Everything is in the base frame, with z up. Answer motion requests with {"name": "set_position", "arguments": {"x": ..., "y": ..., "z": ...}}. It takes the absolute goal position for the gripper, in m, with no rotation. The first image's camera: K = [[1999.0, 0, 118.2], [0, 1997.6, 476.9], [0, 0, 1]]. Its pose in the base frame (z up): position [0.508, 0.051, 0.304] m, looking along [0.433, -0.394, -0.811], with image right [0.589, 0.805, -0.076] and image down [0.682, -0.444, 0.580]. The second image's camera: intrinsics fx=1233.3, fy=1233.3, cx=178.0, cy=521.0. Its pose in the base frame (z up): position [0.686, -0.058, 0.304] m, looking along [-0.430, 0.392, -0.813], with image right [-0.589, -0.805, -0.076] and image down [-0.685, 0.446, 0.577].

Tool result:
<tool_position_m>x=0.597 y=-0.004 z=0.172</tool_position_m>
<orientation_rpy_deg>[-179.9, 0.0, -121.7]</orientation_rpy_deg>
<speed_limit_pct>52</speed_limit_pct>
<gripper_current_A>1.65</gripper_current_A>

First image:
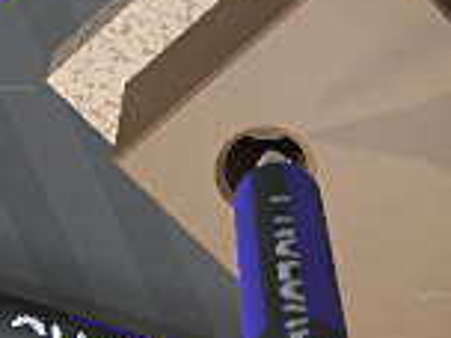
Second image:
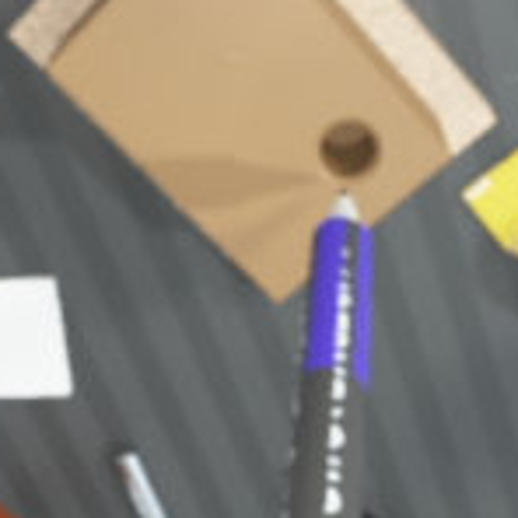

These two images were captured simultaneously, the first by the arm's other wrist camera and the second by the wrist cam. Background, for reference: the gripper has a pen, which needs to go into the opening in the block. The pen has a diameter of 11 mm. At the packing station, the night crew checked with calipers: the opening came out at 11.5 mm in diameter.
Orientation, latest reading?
[-179.9, 0.0, -121.7]
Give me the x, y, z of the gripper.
x=0.597 y=-0.004 z=0.172
